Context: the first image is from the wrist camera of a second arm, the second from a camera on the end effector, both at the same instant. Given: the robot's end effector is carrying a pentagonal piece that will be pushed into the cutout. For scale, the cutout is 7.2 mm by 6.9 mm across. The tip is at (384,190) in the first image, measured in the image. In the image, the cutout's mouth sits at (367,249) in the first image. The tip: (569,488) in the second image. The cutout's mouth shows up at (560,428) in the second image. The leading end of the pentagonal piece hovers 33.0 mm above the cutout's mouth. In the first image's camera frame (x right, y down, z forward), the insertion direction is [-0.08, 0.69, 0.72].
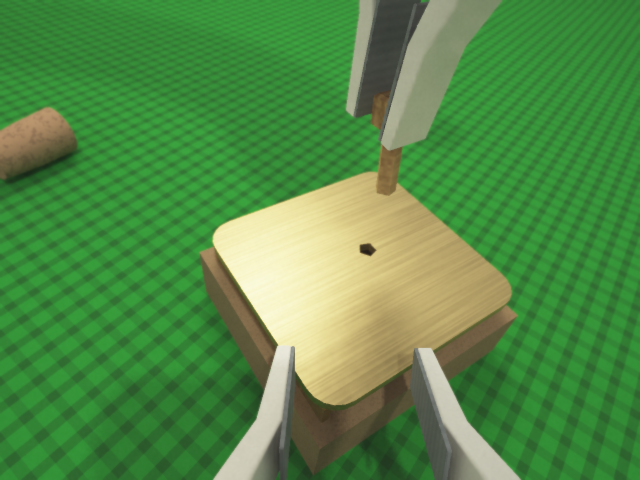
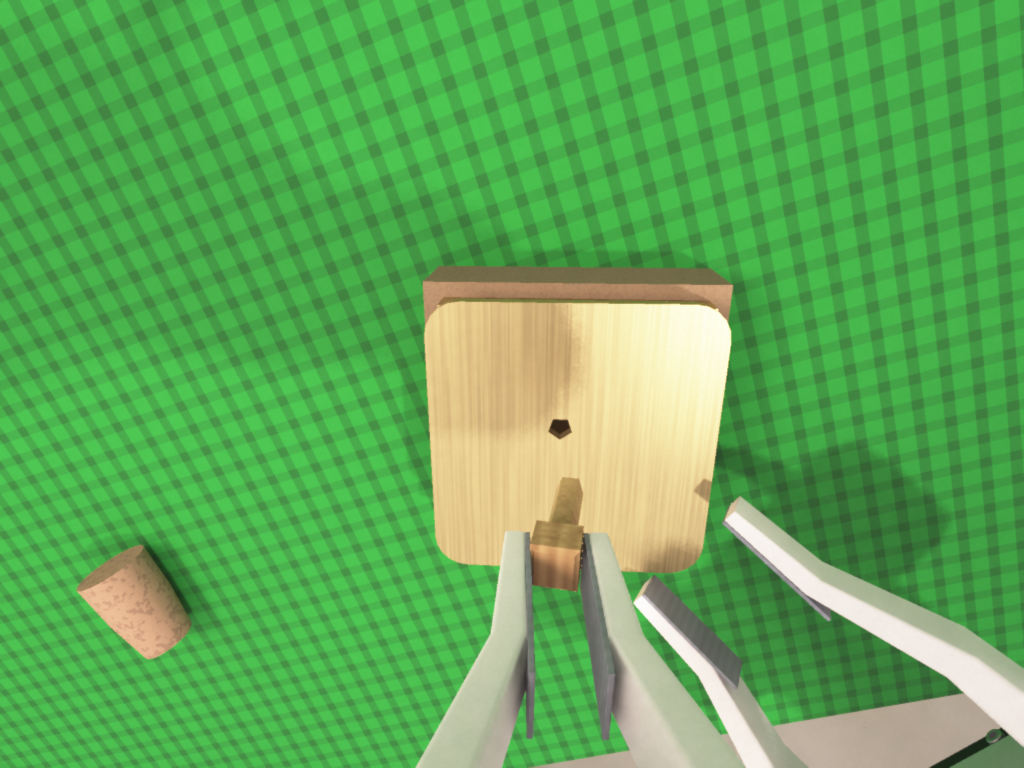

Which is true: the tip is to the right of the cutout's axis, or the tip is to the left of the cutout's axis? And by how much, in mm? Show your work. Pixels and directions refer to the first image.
Tip at (384,190), cutout at (367,249)
Gap along the axis ≈ 33.0 mm
Pushed straight in, it lands at (369,253)
Its miss has a component of 2.8 px right
Scale that way ≈ 2.51 px/mm
Offset = 2.8 / 2.51 = 1.1 mm
=> 1.1 mm right

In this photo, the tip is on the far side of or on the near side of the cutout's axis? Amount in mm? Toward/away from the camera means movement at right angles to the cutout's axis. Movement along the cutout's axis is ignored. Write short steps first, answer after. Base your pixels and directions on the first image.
The first image: tip at (384,190), cutout at (367,249)
The second image: tip at (569,488), cutout at (560,428)
Let g be the gap along the axis, d the offset away from the first image's camera, and s the offset to the right in the first image
s ≈ 1.1 mm
In the first image it looks 21.2 mm out along the axis: 0.69 g + 0.72 d = 21.2
In the second image it looks 15.1 mm out along the axis: 0.43 g - 0.69 d - 0.58 s = 15.1
Solving: g = 33.0 mm, d = -2.2 mm
=> 2.2 mm to the near side

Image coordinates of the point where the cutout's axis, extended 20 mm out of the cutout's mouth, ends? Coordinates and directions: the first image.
(376,212)

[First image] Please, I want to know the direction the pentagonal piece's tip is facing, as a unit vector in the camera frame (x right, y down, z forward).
[-0.02, 0.76, 0.65]

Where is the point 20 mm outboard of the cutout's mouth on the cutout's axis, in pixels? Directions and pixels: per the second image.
(560,460)

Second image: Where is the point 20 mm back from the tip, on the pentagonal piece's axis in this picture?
(560,533)

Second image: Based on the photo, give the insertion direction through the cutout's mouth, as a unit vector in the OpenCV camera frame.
[0.07, -0.36, 0.93]

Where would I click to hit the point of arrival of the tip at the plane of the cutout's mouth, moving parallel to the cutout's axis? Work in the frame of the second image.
(567,431)
